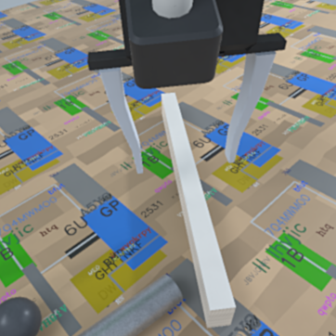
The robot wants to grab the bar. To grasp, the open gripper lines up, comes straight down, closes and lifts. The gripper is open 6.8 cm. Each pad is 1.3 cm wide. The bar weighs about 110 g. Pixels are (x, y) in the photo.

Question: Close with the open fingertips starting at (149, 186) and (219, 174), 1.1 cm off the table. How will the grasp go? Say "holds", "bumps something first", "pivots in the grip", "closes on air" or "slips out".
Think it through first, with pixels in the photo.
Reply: Way in: clear.
The fingers overlap it by 1.8 cm from their tips.
Width at the pads: 1.6 cm
Once gripped, the pads press on it head-on.
Weight: about 110 g
Center of mass: (186, 178), 0.2 cm horizontally from the middle of where it's gripped
The pads can hold that.
Answer: holds
